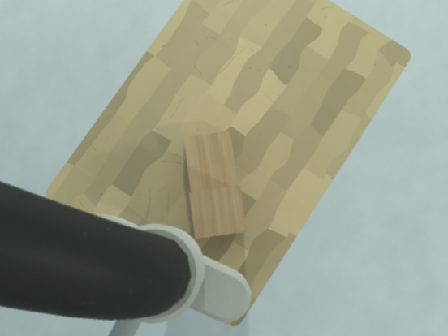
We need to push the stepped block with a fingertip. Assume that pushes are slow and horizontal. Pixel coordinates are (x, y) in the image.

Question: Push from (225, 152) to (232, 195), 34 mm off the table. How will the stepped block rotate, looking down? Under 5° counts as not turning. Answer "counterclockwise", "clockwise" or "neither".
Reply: clockwise

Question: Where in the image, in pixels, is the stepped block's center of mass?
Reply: (215, 198)

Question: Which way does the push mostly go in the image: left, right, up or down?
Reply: down
